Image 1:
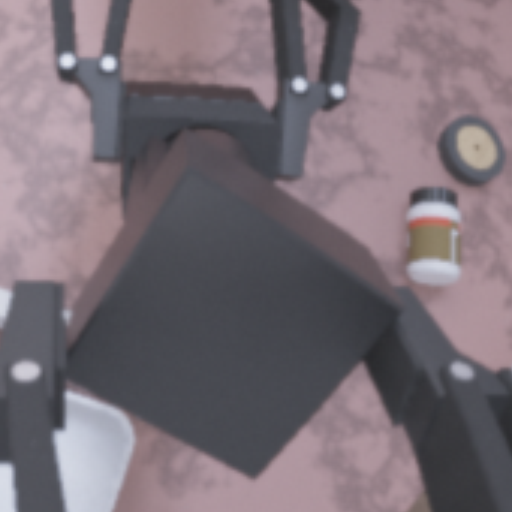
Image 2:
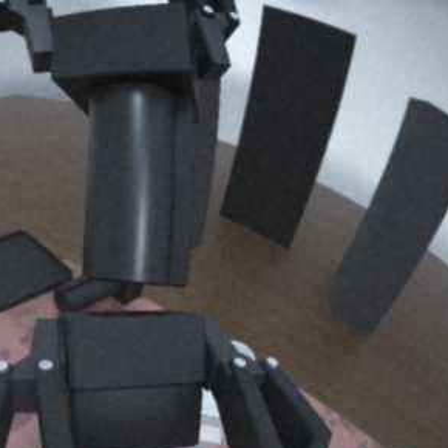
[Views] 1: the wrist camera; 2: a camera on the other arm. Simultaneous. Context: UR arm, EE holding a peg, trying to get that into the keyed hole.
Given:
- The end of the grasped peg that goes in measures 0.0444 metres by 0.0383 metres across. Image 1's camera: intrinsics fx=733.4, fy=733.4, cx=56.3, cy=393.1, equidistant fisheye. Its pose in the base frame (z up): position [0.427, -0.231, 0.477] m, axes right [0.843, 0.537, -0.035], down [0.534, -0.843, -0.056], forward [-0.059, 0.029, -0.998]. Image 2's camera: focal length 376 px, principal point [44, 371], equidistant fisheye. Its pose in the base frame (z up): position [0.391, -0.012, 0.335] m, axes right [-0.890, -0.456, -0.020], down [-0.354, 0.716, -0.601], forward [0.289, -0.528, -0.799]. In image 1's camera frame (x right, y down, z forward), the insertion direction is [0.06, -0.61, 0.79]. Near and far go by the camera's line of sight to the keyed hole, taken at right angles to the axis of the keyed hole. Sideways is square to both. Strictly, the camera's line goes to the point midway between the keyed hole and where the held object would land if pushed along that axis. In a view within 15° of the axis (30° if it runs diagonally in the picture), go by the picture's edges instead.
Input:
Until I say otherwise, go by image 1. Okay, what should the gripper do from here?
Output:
Swing the peg's tail end 3 deg right and 6 deg away from the camera, pivoting on its tip. Twist it 28 deg counterclockwise, as seen from its tail end. Shift the peg 1 mm left and 2 mm away from the camera. Then push it straight in.
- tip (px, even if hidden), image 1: [205, 181]
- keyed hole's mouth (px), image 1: [200, 174]
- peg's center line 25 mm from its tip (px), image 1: [209, 203]
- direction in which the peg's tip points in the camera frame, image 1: [0.14, -0.54, 0.83]
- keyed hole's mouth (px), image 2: [126, 313]
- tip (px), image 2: [127, 281]
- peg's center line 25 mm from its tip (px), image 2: [130, 222]
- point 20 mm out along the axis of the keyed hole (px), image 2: [125, 266]
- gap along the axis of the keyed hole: 13 mm
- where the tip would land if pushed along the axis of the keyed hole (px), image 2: [128, 313]
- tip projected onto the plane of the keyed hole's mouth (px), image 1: [201, 168]

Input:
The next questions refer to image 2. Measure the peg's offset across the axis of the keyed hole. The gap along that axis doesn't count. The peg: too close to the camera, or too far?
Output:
Too close

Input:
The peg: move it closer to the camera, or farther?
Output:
Farther
